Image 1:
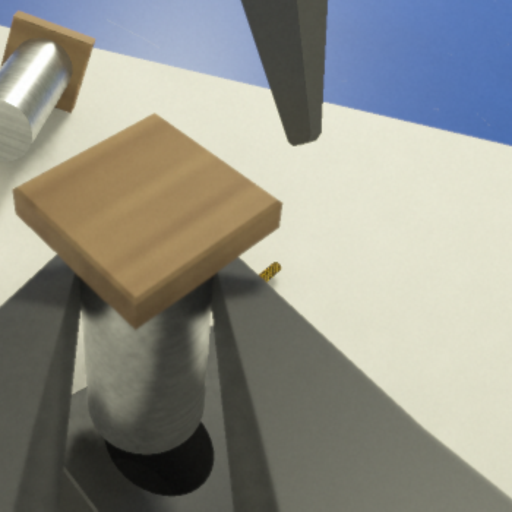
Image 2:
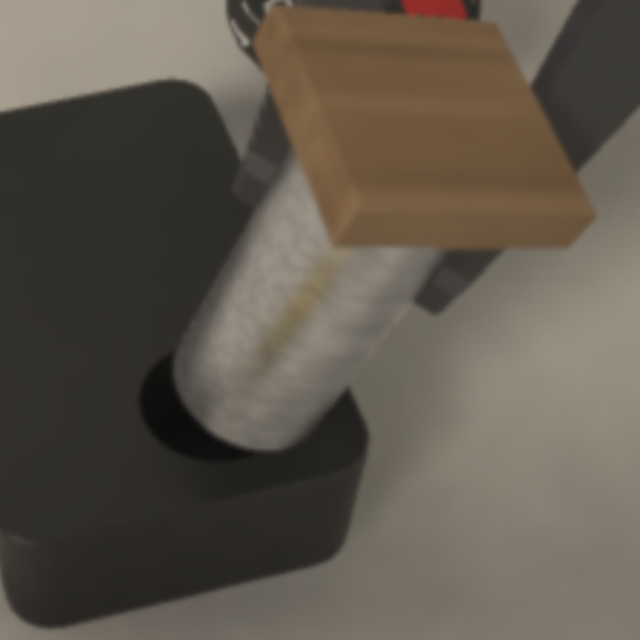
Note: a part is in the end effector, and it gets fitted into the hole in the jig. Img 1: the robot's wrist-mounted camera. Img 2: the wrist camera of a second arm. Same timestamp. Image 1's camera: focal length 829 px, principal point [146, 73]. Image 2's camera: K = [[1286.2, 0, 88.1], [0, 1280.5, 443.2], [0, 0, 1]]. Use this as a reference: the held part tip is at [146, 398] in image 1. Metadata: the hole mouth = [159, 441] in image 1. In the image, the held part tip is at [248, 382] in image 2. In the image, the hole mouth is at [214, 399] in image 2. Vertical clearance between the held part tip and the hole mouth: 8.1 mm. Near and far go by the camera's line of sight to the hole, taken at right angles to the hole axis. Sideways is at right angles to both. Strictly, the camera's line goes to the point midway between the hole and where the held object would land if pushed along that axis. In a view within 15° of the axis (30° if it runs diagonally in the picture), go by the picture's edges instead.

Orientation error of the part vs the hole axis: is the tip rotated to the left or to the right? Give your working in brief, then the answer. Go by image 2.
Tip at [248, 382]
30 mm back along its center line: [355, 223]
If it were straight, that would be at [266, 207]
The difference has a component of 90.5 px to the right
At about 9.7 px/mm, that's 90.5 / 9.7 = 9.3 mm
Its top leans asin(9.3 / 30) = 18° that way, so its tip points to the left
Answer: left

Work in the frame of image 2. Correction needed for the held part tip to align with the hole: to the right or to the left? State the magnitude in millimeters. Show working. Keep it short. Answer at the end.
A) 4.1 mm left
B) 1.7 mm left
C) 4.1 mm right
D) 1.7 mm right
Tip at [248, 382], hole at [214, 399]
Gap along the axis ≈ 8.1 mm
Pushed straight in, it lands at [244, 420]
Its miss has a component of 31.7 px to the right
Scale that way ≈ 7.78 px/mm
Offset = 31.7 / 7.78 = 4.1 mm
Answer: A

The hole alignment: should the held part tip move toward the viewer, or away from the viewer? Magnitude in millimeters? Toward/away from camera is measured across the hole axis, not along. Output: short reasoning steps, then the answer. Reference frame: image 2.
Image 2: tip at [248, 382], hole at [214, 399]
Image 1: tip at [146, 398], hole at [159, 441]
Let g be the gap along the axis, d the offset away from image 2's camera, and s the offset to the right in image 2
s ≈ 4.1 mm
In image 2 it looks 2.4 mm out along the axis: 0.6 g + 0.8 d - 0.02 s = 2.4
In image 1 it looks 4.8 mm out along the axis: 0.65 g - 0.55 d - 0.52 s = 4.8
Solving: g = 8.1 mm, d = -3.0 mm
Answer: 3.0 mm away
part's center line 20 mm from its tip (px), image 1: [146, 321]
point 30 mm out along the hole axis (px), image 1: [217, 319]
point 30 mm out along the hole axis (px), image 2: [225, 238]
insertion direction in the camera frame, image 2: [0.04, 0.57, 0.82]
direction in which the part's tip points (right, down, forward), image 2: [-0.27, 0.52, 0.81]
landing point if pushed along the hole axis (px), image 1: [132, 429]

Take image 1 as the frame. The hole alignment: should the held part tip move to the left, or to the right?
right

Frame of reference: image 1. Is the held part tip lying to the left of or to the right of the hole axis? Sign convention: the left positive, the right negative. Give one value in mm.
5.0
